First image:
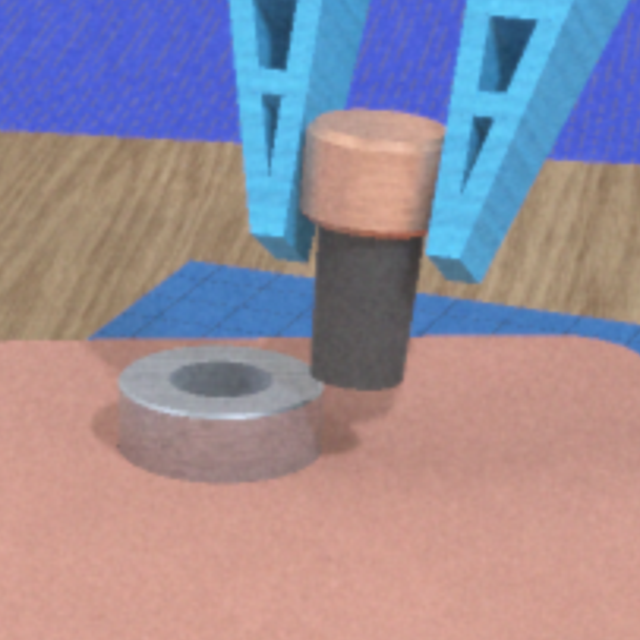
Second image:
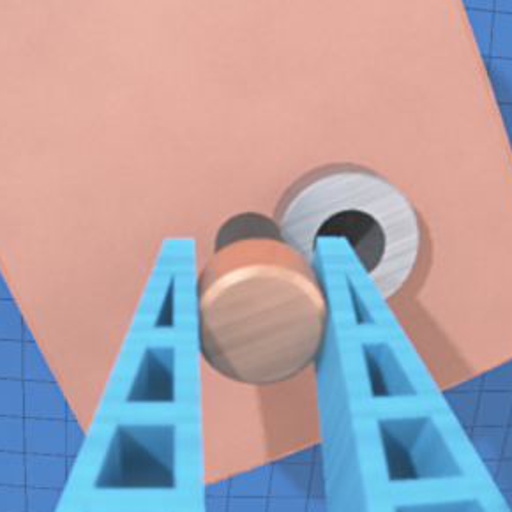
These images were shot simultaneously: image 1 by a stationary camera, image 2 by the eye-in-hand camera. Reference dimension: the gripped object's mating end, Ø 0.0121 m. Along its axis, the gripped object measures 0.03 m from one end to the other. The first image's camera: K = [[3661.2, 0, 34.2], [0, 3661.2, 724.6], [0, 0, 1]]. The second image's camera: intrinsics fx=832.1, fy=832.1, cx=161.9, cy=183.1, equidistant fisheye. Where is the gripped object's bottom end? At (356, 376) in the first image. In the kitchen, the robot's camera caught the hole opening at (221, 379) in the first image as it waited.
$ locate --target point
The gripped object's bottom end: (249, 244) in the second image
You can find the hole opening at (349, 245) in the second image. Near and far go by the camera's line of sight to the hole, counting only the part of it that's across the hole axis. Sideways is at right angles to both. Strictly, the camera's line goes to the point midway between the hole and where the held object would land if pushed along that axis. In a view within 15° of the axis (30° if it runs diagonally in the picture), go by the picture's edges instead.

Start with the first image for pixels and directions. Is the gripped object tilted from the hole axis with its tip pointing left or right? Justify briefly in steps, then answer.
Tip at (356, 376)
20 mm back along its center line: (373, 208)
If it were straight, that would be at (362, 210)
The difference has a component of 11.0 px right
At about 8.79 px/mm, that's 11.0 / 8.79 = 1.3 mm
Its tail end leans asin(1.3 / 20) = 4° that way, so its tip points left
Answer: left
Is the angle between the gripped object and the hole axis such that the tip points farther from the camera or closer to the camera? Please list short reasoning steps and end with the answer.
If it were straight, the gripped object would be seen about 70° from end-on
It's seen about 73° from end-on
Its tail end leans 73 - 70 = 3° farther from the camera, so its tip points closer to the camera
Answer: closer
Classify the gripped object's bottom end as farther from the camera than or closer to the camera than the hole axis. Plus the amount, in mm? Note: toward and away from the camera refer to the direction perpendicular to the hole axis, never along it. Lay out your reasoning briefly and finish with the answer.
The first image: tip at (356, 376), hole at (221, 379)
The second image: tip at (249, 244), hole at (349, 245)
Let g be the gap along the axis, d the offset away from the first image's camera, and s the offset to the right in the first image
s ≈ 15.8 mm
In the first image it looks 0.6 mm out along the axis: 0.94 g + 0.35 d - 0.01 s = 0.6
In the second image it looks -9.5 mm out along the axis: 0.37 g + 0.88 d - 0.32 s = -9.5
Solving: g = 3.2 mm, d = -6.4 mm
Answer: closer, 6.4 mm
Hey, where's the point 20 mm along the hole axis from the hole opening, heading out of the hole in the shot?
(224, 217)
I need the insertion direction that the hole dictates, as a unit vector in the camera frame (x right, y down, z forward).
[0.00, 0.90, 0.43]
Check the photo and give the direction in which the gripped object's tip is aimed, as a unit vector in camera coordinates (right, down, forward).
[-0.07, 0.92, 0.39]
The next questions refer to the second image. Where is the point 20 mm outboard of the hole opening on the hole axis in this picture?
(379, 287)
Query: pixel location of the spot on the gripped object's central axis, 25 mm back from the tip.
(259, 314)
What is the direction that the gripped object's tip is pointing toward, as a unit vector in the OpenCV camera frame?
[0.04, -0.29, 0.96]
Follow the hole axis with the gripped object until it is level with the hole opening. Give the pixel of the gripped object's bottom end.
(247, 239)
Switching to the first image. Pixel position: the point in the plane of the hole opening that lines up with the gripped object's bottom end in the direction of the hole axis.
(355, 401)
